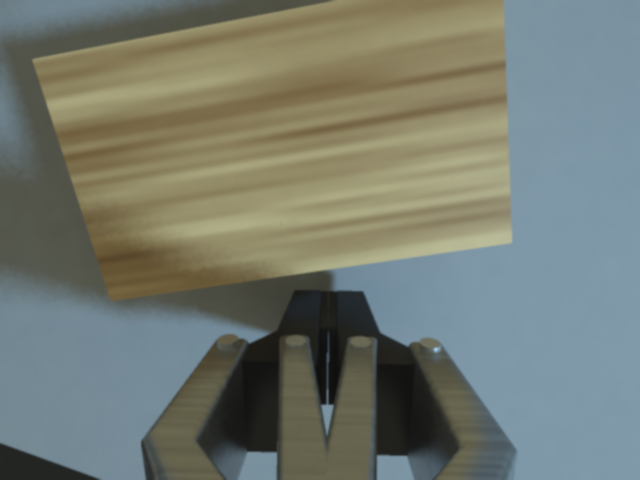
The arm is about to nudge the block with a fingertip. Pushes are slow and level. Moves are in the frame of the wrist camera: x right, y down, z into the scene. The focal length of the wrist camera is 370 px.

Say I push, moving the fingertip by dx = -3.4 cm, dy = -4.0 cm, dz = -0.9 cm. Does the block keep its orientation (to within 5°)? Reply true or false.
false
